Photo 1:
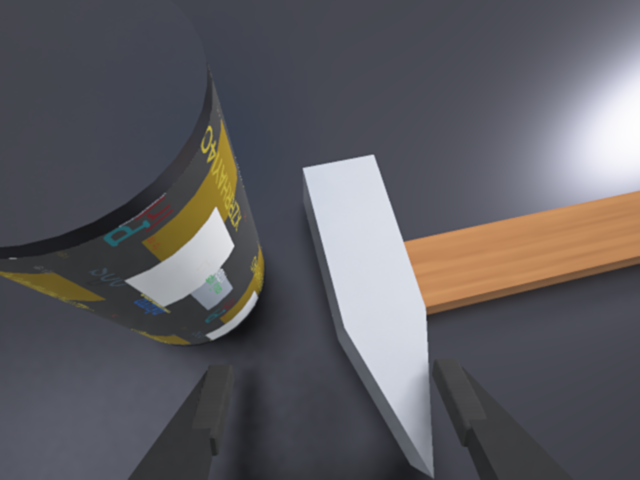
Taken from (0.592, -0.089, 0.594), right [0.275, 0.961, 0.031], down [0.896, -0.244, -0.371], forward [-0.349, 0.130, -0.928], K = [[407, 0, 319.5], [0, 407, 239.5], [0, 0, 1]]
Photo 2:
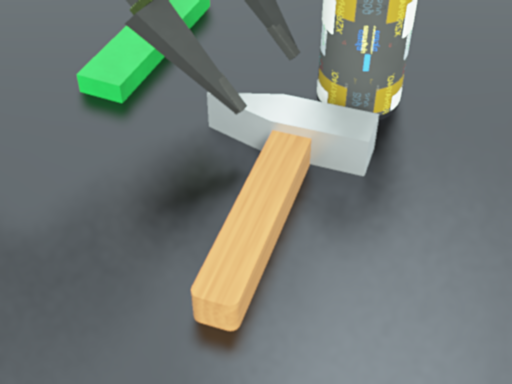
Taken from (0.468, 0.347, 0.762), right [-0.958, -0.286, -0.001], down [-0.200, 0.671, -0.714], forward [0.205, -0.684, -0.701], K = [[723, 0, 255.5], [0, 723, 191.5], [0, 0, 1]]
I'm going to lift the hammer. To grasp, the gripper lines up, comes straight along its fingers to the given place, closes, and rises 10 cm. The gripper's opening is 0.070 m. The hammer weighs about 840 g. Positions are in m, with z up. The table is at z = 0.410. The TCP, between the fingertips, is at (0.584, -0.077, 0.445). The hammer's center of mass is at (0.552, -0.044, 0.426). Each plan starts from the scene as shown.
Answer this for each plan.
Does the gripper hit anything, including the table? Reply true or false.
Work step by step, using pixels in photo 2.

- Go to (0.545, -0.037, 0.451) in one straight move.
Path of the gripper's tip: (269, 82) to (309, 116)
Height above the table: 0.035 m to 0.041 m
Nothing is in the way.
Answer: false

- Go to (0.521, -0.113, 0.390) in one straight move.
Path of the gripper's tip: (269, 82) to (356, 124)
Height above the table: 0.035 m to -0.020 m
After 0.001 m, a finger hits the hammer at (243, 108).
Answer: true

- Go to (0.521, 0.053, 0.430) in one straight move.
Path of the gripper's tip: (269, 82) to (310, 238)
Height above the table: 0.035 m to 0.020 m
After 0.048 m, a finger hits the hammer at (307, 99).
Answer: true

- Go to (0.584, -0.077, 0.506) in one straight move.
Path of the gripper's tip: (269, 82) to (270, 7)
Height above the table: 0.035 m to 0.096 m
Nothing is in the way.
Answer: false
